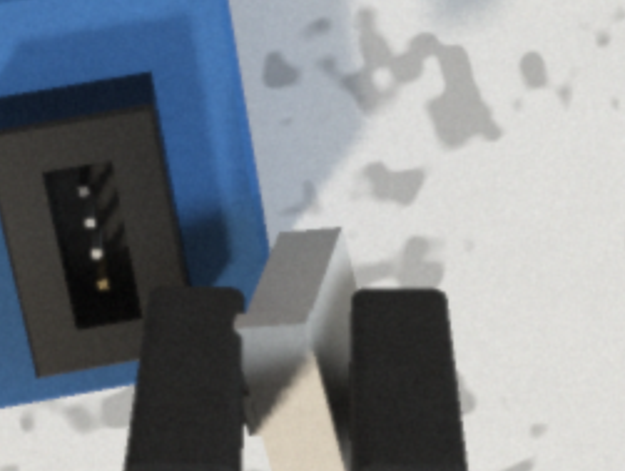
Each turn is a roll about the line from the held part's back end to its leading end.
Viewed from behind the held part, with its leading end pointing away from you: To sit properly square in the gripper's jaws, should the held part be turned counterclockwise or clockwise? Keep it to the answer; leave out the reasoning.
clockwise

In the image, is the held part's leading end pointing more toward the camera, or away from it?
away
